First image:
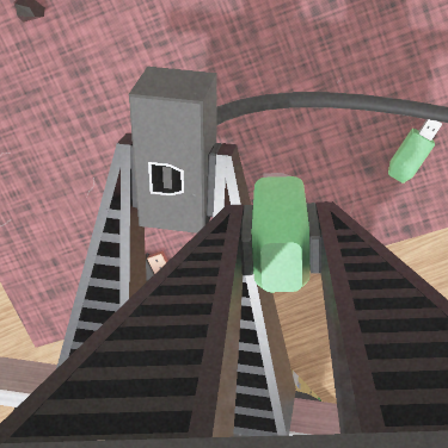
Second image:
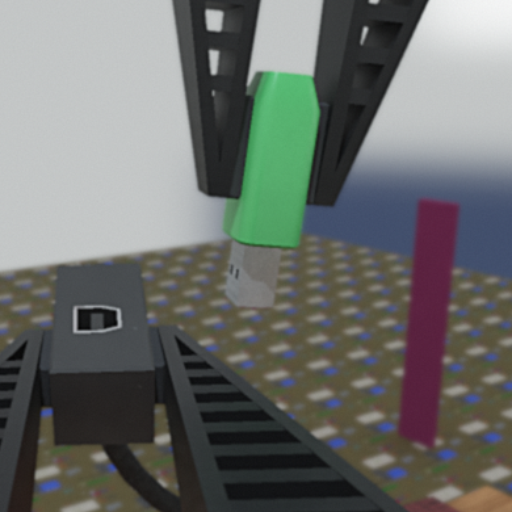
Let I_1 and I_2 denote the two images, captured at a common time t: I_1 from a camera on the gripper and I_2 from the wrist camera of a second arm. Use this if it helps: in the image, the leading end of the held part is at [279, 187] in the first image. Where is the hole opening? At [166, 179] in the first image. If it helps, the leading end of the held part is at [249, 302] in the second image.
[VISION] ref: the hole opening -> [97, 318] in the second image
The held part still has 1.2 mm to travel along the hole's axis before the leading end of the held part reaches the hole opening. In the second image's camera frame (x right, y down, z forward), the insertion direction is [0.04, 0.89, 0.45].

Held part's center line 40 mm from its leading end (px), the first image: [281, 263]
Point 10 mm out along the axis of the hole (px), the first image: [155, 202]
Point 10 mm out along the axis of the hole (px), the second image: [95, 271]
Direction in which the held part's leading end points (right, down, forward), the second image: [-0.09, 0.97, 0.22]
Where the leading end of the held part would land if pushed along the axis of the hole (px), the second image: [248, 308]
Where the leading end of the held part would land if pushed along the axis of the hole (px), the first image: [279, 185]

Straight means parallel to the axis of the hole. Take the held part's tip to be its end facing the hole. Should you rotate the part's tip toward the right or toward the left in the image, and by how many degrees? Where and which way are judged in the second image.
Toward the right, 6°

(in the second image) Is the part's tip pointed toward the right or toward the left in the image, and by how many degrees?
Toward the left, 6°

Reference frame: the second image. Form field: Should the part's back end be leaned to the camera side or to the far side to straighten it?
The back end should be leaned 15° to the camera side.

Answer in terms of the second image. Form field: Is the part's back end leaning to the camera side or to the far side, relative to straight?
The back end leans 15° to the far side.

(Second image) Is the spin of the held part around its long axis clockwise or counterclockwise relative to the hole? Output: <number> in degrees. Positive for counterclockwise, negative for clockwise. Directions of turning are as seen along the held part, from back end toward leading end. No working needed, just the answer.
5

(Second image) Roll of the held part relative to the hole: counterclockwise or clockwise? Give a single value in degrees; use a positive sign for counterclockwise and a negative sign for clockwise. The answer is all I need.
5

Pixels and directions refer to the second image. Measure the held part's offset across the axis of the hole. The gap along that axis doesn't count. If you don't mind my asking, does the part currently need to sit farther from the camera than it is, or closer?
closer
